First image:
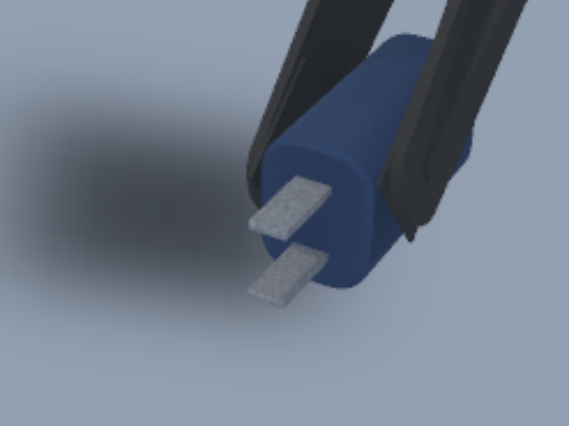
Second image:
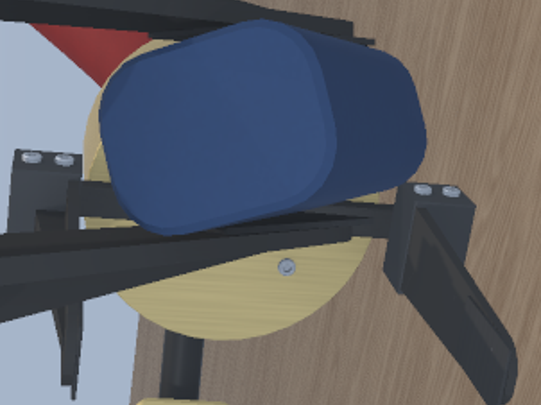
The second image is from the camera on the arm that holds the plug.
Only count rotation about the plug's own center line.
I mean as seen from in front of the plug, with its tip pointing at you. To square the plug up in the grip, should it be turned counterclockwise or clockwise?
Counterclockwise
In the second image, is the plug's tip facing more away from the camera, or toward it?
Away
